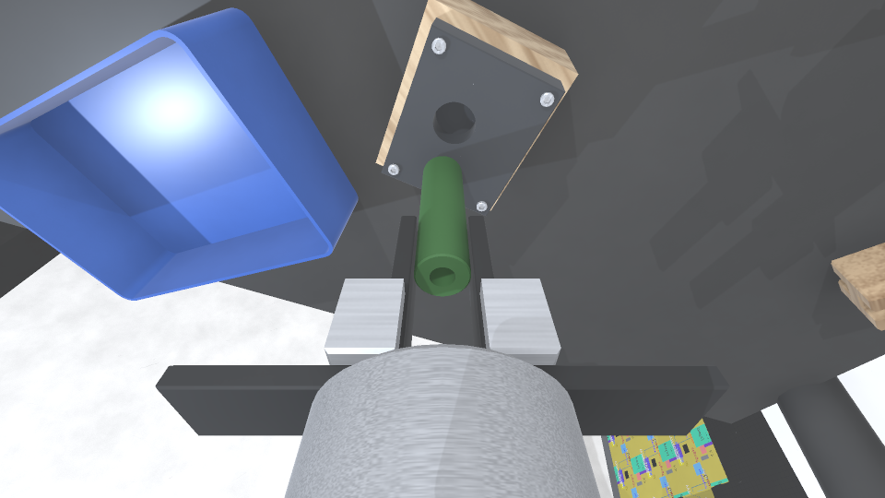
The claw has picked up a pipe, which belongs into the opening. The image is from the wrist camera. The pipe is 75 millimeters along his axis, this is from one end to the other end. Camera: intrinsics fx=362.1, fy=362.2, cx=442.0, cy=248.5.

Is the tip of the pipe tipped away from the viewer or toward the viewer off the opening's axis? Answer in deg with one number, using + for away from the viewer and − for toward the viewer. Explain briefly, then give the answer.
Tip at (442, 174)
50 mm back along its center line: (442, 233)
If it were straight, that would be at (428, 238)
The difference has a component of 7.7 px toward the viewer
At about 1.94 px/mm, that's 7.7 / 1.94 = 4.0 mm
Its tail end leans asin(4.0 / 50) = 5° that way, so its tip points away from the viewer
So: 5
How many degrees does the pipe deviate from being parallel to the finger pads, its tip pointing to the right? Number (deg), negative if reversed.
0
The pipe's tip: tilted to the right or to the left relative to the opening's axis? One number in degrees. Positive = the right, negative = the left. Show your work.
Tip at (442, 174)
50 mm back along its center line: (442, 233)
If it were straight, that would be at (428, 238)
The difference has a component of 12.3 px to the right
At about 2.54 px/mm, that's 12.3 / 2.54 = 4.8 mm
Its tail end leans asin(4.8 / 50) = 6° that way, so its tip points to the left
So: -6
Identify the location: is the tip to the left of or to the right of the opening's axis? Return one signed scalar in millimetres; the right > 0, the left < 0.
-0.4
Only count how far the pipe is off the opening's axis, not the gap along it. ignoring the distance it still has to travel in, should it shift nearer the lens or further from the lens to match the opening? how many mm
nearer the lens, 25.4 mm
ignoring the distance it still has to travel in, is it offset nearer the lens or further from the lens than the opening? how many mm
further from the lens, 25.4 mm
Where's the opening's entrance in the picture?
(454, 123)
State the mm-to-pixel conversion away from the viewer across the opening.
2.1
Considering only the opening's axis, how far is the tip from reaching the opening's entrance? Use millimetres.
2.7 mm
